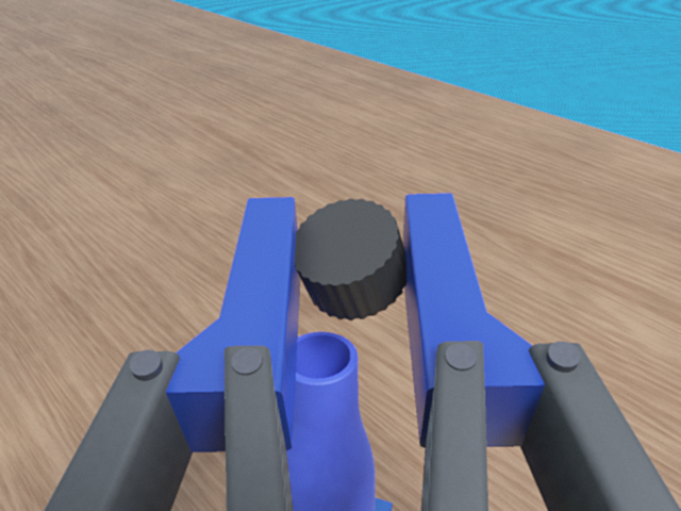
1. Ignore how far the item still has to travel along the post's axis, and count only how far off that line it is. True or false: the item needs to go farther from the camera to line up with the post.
False

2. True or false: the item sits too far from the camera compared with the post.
True

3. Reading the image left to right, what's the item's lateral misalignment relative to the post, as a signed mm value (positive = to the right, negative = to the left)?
+8.6 mm

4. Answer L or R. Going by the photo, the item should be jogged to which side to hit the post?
L

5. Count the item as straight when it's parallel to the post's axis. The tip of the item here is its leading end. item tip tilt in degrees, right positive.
13

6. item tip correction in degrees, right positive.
-13

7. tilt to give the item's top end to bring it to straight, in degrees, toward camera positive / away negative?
-16°
